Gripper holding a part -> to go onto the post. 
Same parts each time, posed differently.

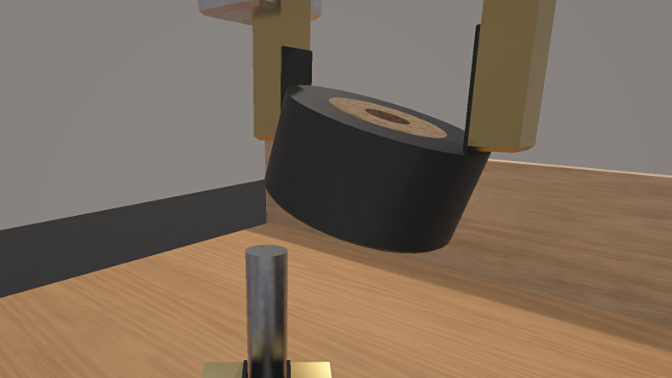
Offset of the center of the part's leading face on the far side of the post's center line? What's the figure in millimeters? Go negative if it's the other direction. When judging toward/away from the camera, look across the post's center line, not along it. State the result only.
+9.1
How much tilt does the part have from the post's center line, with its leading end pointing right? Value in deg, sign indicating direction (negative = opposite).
-15
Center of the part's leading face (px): (356, 205)

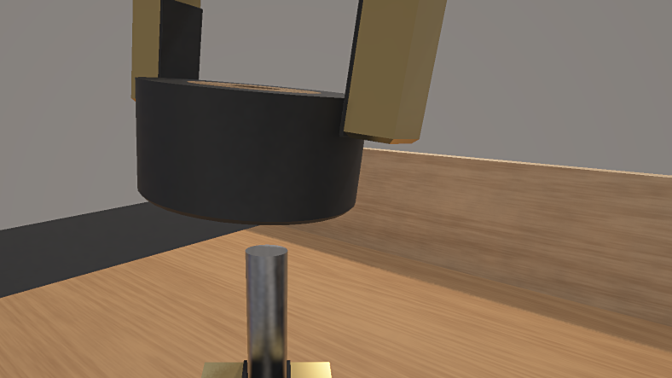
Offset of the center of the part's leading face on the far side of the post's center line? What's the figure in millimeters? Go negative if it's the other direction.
-1.3
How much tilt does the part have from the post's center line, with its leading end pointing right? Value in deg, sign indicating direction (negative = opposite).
-5
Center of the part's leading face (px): (248, 193)

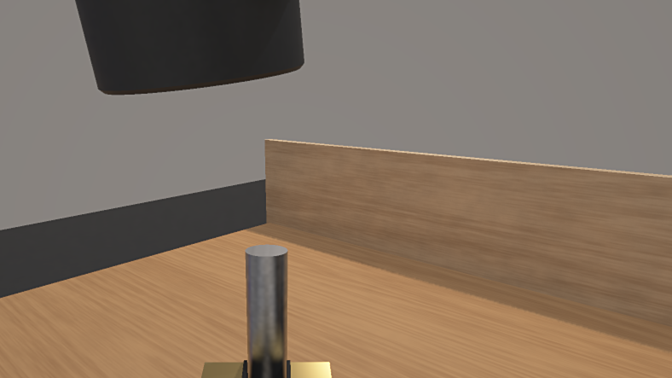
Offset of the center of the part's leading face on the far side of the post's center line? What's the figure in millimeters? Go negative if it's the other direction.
+10.6
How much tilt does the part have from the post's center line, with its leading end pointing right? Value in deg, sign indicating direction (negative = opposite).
+7
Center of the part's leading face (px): (204, 78)

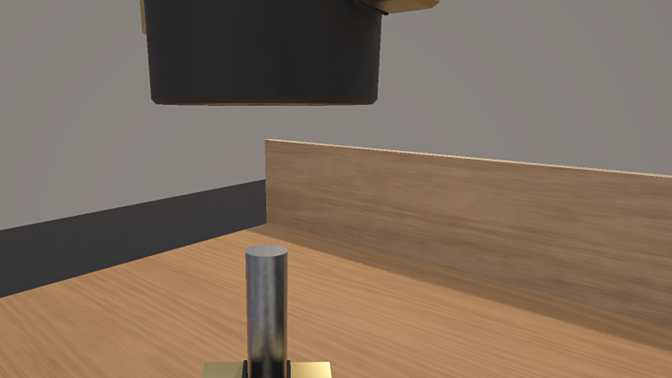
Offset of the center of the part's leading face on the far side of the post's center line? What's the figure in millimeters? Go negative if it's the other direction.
0.0
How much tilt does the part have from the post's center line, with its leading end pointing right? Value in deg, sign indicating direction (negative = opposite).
0
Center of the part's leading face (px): (265, 104)

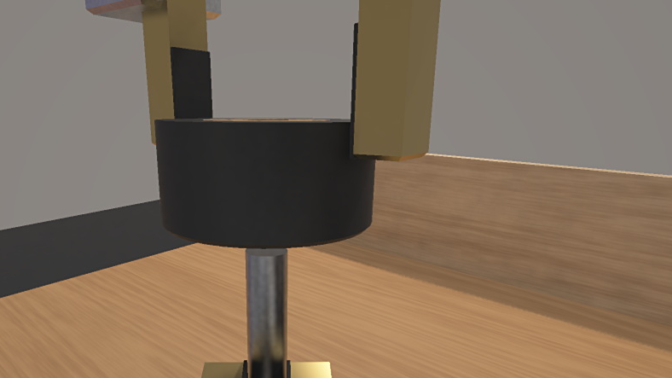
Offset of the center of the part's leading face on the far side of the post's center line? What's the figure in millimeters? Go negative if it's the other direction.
+0.1
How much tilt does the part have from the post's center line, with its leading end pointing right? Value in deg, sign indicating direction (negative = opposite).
0
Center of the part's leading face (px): (267, 221)

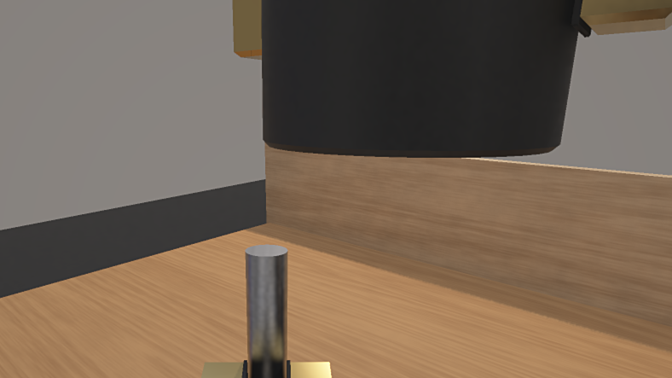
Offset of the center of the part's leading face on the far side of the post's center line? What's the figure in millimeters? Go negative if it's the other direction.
-18.0
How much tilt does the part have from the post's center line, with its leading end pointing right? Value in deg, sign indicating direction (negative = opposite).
0
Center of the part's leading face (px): (400, 145)

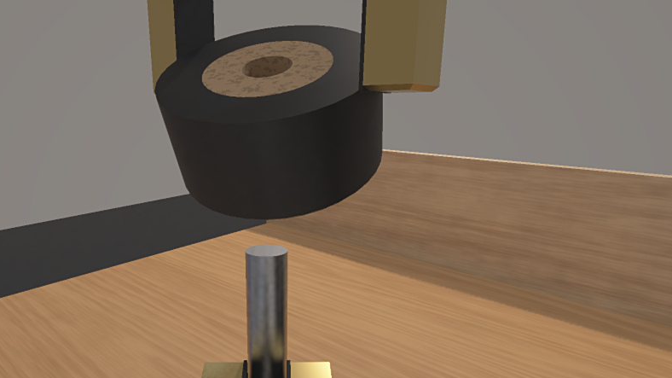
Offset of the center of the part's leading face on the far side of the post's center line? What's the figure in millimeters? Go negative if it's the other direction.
+7.3
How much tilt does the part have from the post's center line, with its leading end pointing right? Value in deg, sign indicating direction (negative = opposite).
+8
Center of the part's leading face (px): (281, 159)

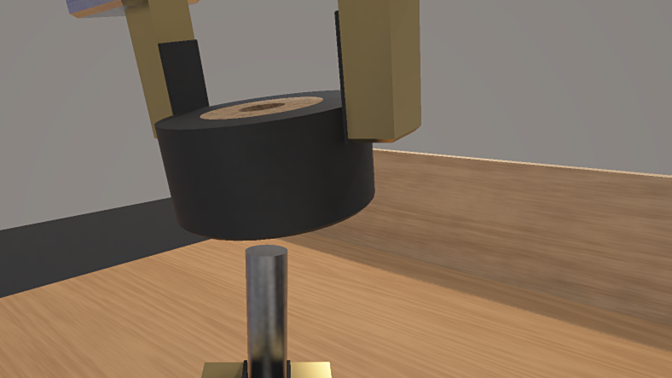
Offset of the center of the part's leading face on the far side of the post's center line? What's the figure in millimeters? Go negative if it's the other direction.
+5.1
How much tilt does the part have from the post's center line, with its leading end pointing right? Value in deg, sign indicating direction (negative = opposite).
+8
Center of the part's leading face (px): (275, 203)
